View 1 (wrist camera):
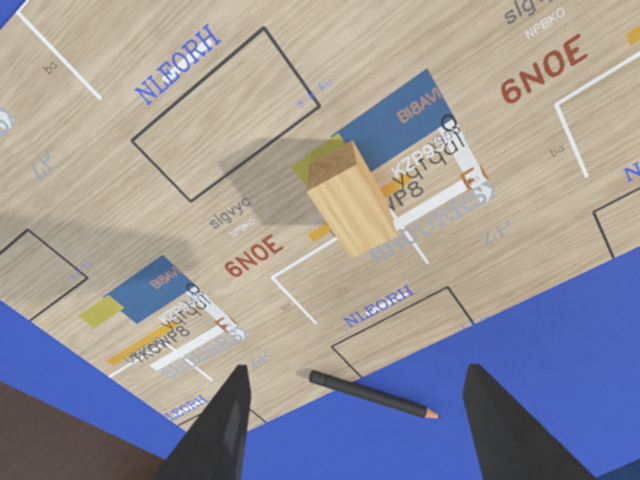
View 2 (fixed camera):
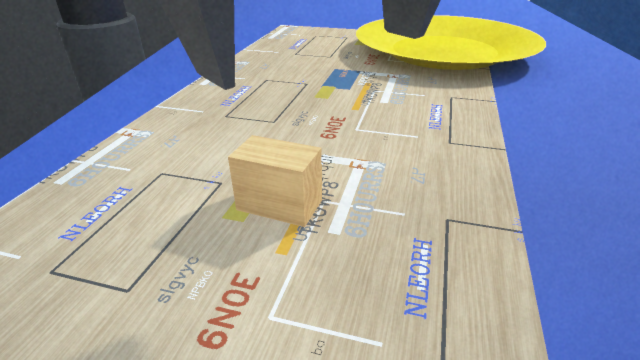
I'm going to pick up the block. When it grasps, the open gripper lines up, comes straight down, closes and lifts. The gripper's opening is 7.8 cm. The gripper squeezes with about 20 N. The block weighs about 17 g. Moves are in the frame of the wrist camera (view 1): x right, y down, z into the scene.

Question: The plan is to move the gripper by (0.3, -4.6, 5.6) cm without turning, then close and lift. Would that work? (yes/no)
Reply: no
